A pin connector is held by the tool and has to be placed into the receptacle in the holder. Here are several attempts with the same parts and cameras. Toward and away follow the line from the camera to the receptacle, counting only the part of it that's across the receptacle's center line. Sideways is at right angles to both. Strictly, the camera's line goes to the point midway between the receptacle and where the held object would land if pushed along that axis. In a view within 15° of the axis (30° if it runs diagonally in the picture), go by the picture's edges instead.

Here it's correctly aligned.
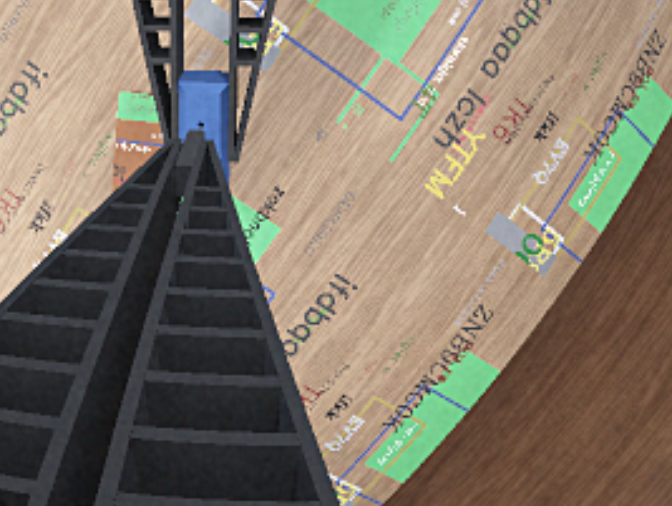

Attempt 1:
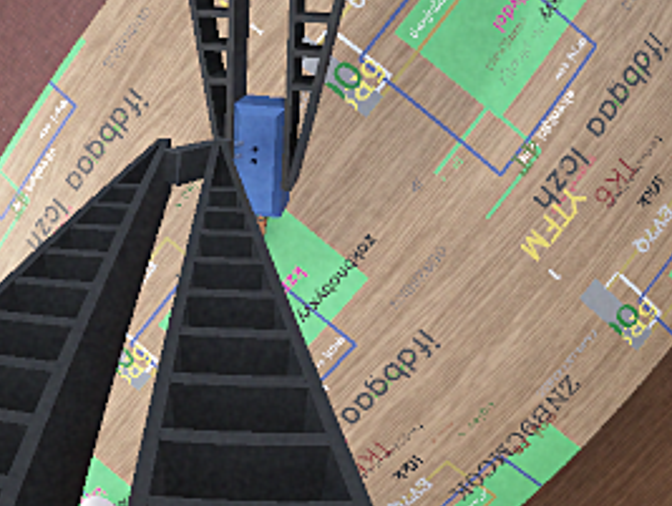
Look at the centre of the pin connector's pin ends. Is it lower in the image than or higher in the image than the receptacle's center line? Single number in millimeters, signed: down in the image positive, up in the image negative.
-1.7

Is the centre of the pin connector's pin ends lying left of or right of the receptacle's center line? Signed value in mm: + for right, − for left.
-3.6
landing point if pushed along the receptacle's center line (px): [241, 149]
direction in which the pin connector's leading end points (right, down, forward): [0.48, -0.14, 0.87]

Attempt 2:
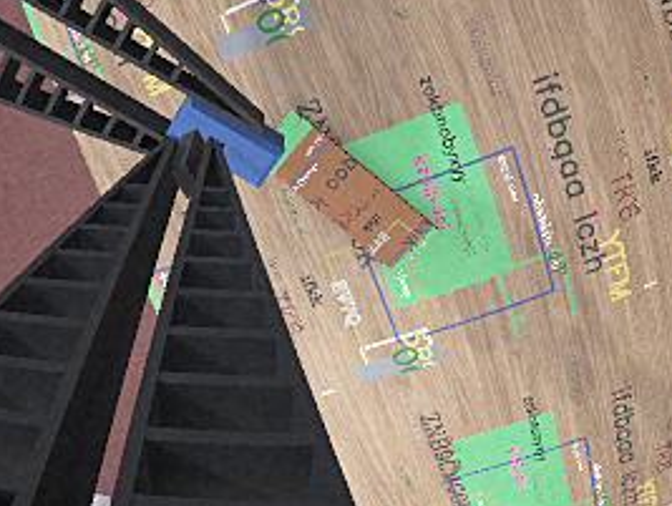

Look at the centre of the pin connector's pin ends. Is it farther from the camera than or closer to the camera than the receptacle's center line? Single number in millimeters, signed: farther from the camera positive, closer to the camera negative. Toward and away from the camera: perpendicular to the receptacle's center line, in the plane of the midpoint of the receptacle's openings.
-2.8

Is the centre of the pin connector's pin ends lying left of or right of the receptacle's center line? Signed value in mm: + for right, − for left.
-5.1
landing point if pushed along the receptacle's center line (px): [201, 129]
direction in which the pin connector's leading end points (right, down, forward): [-0.01, -0.37, 0.93]

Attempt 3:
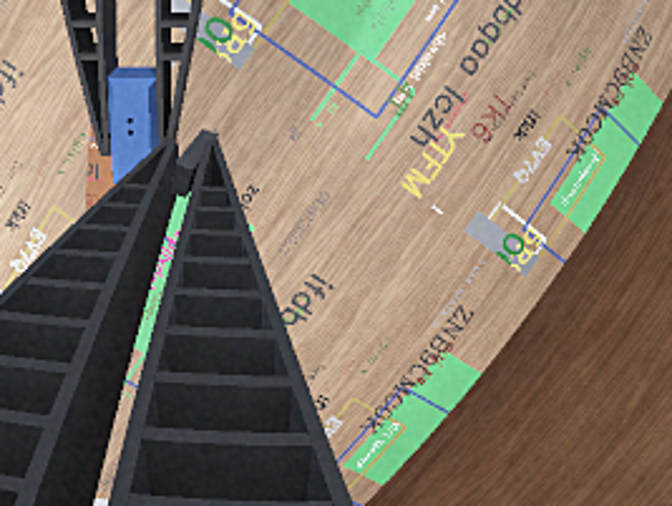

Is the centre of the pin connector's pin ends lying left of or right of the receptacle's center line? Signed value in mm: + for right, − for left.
22.1
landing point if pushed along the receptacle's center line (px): [213, 135]
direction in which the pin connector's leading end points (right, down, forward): [0.16, -0.35, 0.92]

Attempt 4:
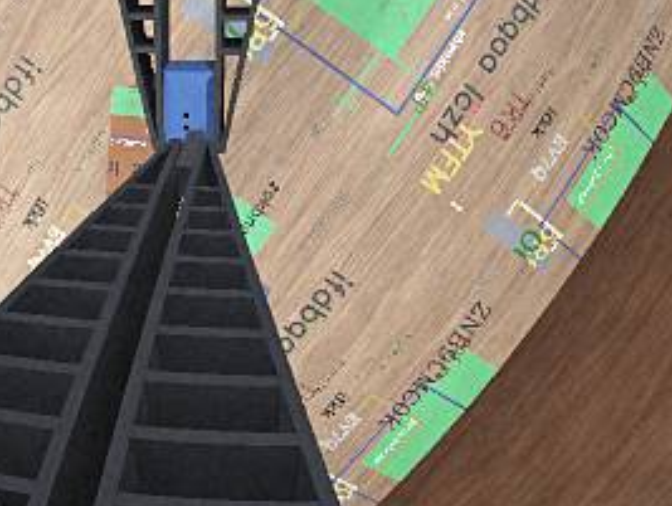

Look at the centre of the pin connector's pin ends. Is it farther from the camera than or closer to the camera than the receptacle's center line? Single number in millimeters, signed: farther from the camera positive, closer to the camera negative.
2.1

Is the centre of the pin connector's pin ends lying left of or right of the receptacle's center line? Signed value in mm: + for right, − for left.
4.7
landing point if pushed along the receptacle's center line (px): [199, 134]
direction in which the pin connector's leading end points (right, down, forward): [-0.01, -0.37, 0.93]
